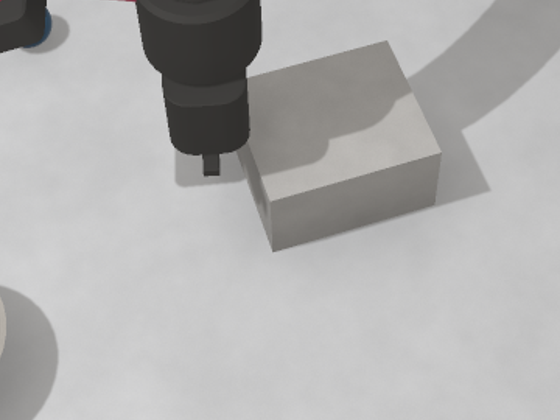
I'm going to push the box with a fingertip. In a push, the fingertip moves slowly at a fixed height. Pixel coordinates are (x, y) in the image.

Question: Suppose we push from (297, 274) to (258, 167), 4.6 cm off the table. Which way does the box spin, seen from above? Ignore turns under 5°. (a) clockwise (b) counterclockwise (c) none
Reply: a
